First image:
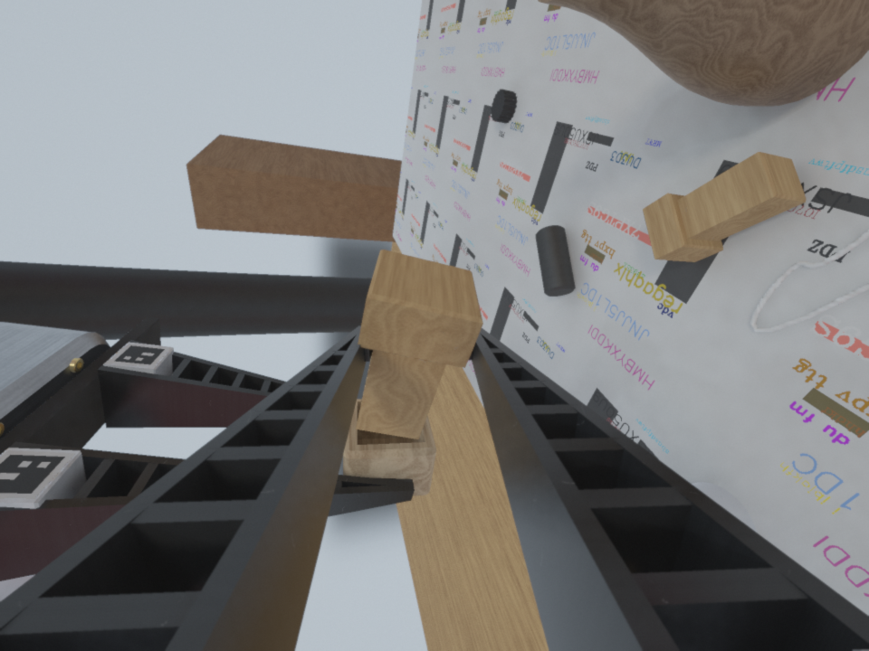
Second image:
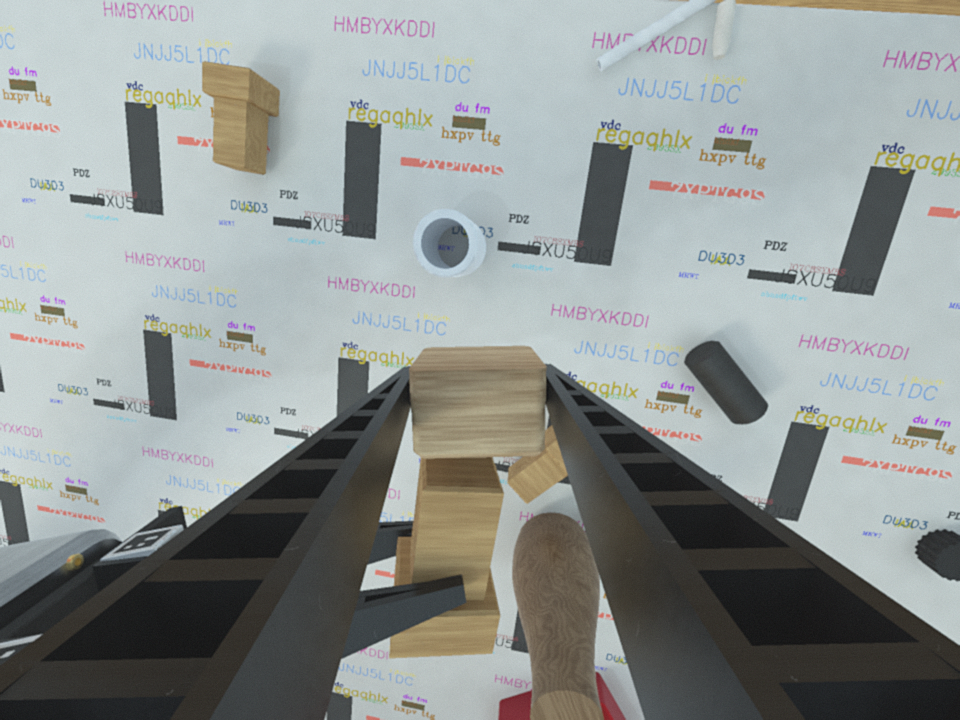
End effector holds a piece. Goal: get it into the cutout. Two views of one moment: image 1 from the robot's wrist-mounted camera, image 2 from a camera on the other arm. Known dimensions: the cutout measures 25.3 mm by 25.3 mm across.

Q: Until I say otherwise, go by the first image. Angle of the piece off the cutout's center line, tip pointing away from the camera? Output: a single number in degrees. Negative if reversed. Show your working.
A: If it were straight, the piece would be seen about 51° from end-on
It's seen about 43° from end-on
Its tail end leans 51 - 43 = 8° toward the camera, so its tip points away from the camera
=> 8
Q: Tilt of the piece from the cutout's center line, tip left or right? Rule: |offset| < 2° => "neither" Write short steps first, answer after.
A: Tip at (389, 412)
50 mm back along its center line: (422, 300)
If it were straight, that would be at (400, 286)
The difference has a component of 21.9 px right
At about 3.24 px/mm, that's 21.9 / 3.24 = 6.8 mm
Its tail end leans asin(6.8 / 50) = 8° that way, so its tip points left
=> Left
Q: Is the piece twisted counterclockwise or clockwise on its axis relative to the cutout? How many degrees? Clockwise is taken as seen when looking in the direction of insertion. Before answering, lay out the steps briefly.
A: Across its tip, its midline runs from (363, 407) to (416, 417)
Matched to the cutout, that would run from (362, 410) to (415, 414)
So it's rolled about 8° clockwise
=> Clockwise, 8°
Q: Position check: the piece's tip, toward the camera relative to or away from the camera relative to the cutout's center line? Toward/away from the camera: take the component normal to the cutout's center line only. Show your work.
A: The first image: tip at (389, 412), cutout at (389, 420)
The second image: tip at (460, 465), cutout at (480, 434)
Let g be the gap along the axis, d the offset away from the first image's camera, and s the offset to the right in the first image
s ≈ -0.1 mm
In the first image it looks 3.0 mm out along the axis: 0.76 g + 0.65 d = 3.0
In the second image it looks -6.1 mm across the axis (right is positive): 0.99 d - 0.13 s = -6.1
Solving: g = 9.2 mm, d = -6.2 mm
=> Toward
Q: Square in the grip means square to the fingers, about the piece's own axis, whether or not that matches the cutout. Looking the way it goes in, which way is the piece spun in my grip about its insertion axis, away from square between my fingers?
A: Clockwise
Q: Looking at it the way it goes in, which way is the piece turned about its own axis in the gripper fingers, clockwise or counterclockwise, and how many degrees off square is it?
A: 2° clockwise
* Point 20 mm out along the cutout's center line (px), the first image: (393, 379)
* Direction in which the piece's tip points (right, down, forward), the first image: [-0.26, 0.81, 0.53]
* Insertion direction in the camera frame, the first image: [-0.12, 0.90, 0.43]
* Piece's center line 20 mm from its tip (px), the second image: (452, 521)
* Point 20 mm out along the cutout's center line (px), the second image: (481, 497)
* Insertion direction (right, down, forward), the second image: [-0.02, -0.98, -0.20]
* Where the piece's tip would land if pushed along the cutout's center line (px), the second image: (459, 435)
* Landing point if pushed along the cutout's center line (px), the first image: (388, 431)
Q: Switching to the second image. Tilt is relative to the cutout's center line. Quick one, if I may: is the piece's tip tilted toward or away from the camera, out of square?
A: Toward
